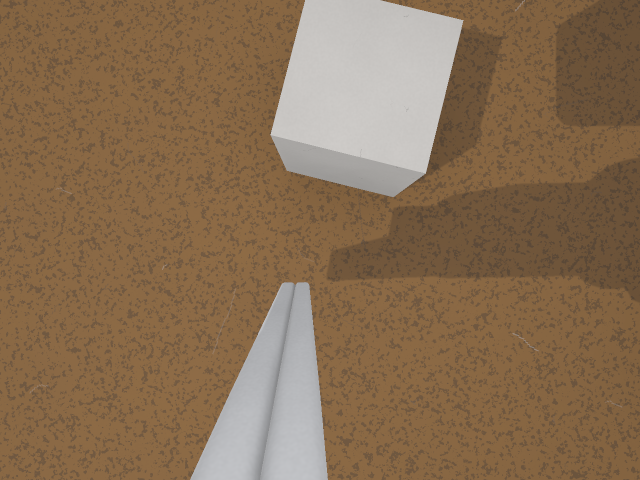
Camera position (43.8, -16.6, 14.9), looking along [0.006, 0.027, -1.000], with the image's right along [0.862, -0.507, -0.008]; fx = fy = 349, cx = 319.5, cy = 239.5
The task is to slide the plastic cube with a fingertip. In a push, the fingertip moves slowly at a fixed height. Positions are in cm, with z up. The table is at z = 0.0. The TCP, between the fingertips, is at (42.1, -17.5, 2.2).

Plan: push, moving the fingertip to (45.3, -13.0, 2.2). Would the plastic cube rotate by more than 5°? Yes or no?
Yes
